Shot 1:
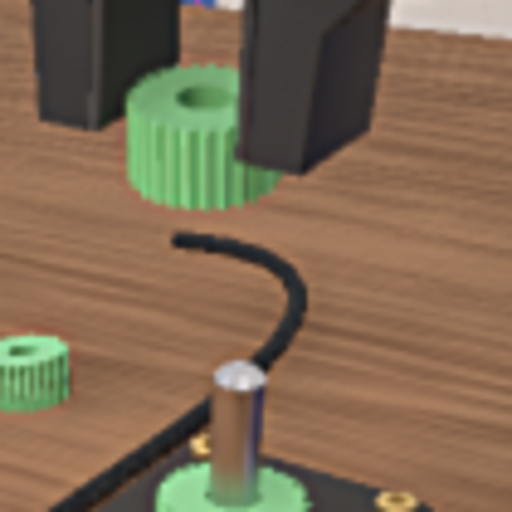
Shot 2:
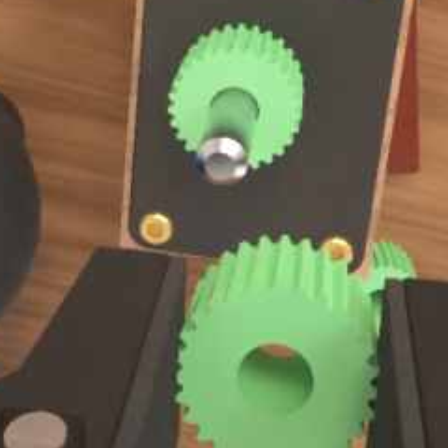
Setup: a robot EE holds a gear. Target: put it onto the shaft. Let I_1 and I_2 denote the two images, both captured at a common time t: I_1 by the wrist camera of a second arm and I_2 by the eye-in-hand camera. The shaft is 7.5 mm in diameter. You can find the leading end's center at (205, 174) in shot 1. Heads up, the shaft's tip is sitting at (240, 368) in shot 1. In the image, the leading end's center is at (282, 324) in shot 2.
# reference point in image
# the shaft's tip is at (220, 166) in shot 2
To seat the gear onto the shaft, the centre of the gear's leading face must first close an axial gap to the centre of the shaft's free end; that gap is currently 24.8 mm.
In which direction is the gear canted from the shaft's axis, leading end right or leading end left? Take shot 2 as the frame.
right
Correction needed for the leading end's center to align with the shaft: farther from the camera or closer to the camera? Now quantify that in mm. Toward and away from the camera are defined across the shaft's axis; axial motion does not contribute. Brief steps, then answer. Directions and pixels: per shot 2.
Shot 2: leading end at (282, 324), shaft at (220, 166)
Shot 1: leading end at (205, 174), shaft at (240, 368)
Let g be the gap along the axis, d the offset away from shot 2's camera, and s the offset to the right in shot 2
s ≈ 10.9 mm
In shot 2 it looks 15.9 mm out along the axis: 0.46 g + 0.89 d - 0.08 s = 15.9
In shot 1 it looks 27.0 mm out along the axis: 0.91 g + 0.37 d + 0.21 s = 27.0
Solving: g = 24.7 mm, d = 6.1 mm
Final answer: closer, 6.1 mm
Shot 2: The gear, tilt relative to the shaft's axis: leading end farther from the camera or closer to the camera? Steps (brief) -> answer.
Leading end at (282, 324)
10 mm back along its center line: (276, 369)
If it were straight, that would be at (277, 382)
The difference has a component of 11.3 px closer to the camera
At about 7.93 px/mm, that's 11.3 / 7.93 = 1.4 mm
Its tail end leans asin(1.4 / 10) = 8° that way, so its leading end points farther from the camera
Final answer: farther
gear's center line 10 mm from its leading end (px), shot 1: (204, 110)
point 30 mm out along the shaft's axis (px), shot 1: (251, 167)
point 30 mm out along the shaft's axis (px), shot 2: (189, 289)
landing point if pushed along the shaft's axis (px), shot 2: (290, 217)
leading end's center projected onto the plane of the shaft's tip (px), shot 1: (197, 334)
